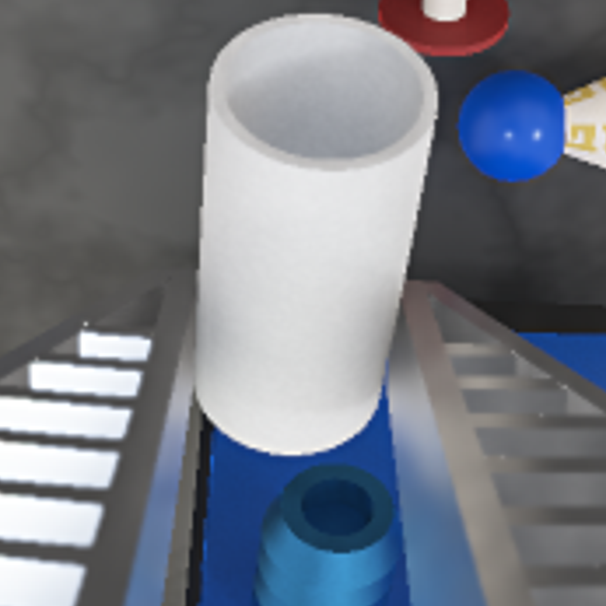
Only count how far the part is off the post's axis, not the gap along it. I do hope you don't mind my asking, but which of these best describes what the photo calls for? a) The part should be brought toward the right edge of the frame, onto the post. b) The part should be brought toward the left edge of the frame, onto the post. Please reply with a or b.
a

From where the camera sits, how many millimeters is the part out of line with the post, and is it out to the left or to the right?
8.0 mm, to the left

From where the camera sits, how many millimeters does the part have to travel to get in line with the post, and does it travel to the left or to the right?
8.0 mm, to the right

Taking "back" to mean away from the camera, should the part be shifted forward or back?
back

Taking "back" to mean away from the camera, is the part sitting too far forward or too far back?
too far forward

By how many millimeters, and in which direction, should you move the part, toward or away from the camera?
1.4 mm away from the camera

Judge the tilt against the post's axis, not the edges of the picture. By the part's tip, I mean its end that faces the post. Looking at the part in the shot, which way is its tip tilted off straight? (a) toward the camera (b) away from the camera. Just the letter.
b

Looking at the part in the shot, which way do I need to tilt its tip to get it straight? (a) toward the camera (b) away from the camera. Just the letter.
a
